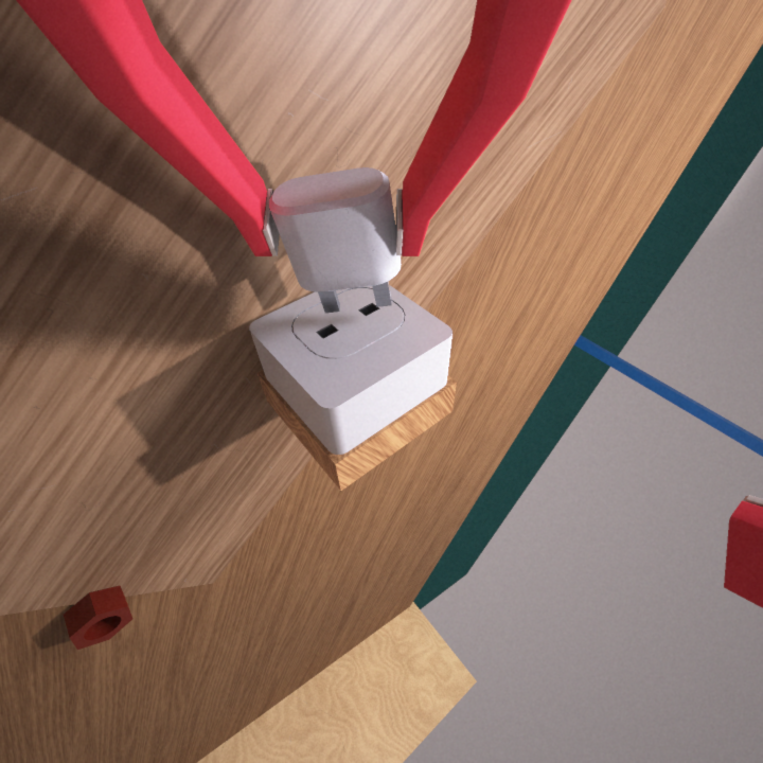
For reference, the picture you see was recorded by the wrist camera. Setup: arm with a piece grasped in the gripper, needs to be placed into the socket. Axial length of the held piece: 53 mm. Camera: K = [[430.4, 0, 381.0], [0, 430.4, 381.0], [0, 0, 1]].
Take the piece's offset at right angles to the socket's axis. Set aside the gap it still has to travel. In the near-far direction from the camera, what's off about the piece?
It's too far from the camera.
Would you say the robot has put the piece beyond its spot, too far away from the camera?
Yes
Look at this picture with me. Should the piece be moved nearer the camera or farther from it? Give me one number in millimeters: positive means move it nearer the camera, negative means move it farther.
+1.8 mm
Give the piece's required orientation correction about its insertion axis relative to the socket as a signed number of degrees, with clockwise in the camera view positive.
-38.8°
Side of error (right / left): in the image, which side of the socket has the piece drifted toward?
Right
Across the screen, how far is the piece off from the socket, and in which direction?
4.7 mm to the right
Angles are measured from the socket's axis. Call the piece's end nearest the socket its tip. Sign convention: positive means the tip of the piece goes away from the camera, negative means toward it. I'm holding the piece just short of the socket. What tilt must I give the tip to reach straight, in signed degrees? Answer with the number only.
-4.7
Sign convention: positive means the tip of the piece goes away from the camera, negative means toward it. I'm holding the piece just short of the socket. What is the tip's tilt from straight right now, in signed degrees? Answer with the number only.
4.7
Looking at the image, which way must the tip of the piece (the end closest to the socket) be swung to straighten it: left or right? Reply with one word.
left
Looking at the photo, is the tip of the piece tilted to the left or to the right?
To the right.
